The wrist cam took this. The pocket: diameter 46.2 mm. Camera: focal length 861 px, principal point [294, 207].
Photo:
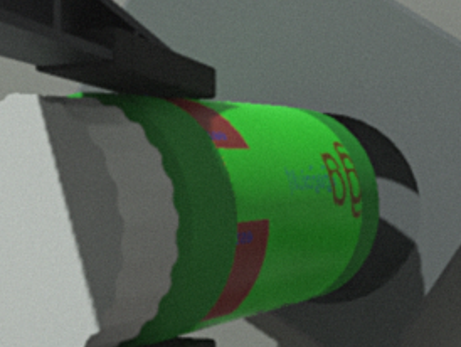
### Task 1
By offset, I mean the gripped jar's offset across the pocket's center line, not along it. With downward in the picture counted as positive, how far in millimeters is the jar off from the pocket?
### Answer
-2.0 mm
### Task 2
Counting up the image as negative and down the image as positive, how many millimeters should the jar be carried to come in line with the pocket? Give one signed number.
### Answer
+2.0 mm
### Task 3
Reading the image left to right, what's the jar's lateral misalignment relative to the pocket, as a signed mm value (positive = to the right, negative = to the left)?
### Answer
-5.0 mm
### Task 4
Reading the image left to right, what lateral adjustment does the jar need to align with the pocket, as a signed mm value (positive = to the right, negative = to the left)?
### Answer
+5.0 mm
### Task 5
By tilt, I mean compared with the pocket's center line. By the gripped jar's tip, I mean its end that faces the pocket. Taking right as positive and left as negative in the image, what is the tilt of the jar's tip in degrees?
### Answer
20°
